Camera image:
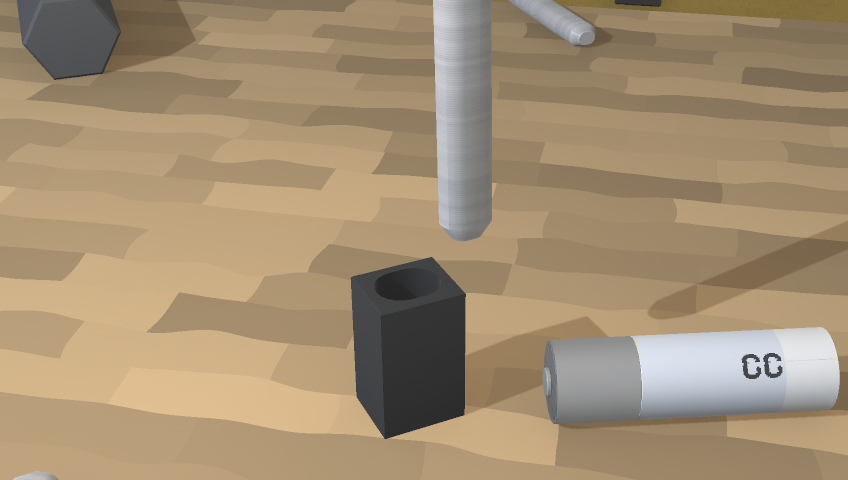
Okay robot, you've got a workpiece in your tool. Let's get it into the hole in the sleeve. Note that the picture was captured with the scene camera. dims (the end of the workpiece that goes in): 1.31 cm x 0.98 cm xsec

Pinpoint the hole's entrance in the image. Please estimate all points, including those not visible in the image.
(407,284)
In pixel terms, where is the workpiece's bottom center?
(465,234)
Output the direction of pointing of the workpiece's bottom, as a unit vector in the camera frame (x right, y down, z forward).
[0.03, 0.88, 0.47]
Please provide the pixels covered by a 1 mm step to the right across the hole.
4.1
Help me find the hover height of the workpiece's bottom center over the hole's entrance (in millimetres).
9.6
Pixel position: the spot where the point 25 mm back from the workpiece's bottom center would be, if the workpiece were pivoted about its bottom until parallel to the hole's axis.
(466,141)
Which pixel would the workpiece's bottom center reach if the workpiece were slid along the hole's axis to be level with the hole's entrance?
(465,268)
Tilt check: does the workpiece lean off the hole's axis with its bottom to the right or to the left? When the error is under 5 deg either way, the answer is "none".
none
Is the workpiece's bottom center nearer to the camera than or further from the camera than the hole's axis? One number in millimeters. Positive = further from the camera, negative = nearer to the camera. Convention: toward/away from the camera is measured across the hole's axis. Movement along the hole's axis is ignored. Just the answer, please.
7.0
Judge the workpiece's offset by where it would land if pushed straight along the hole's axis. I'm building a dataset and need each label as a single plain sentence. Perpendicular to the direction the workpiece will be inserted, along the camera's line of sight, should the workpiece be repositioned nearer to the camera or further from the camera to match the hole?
It should be repositioned nearer to the camera.
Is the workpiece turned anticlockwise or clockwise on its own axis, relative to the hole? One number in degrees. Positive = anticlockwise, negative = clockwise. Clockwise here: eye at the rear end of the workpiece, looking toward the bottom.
-2
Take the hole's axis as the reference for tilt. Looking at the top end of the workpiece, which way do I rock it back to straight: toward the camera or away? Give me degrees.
Toward the camera, 2°
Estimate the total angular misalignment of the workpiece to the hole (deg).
3
